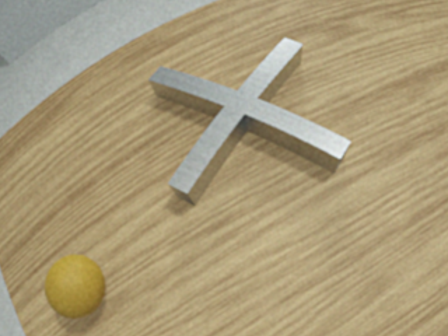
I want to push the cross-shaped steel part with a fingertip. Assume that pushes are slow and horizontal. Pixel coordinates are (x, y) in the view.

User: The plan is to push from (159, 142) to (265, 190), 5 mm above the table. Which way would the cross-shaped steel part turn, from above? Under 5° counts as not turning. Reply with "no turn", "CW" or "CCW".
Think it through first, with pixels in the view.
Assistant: In the view, it goes mostly right.
The center of mass is at (242, 111). Projected to the push's height, it's at (243, 116).
The push's line passes below the center of mass.
Pushing right, below the center of mass, turns it counterclockwise.
Answer: CCW
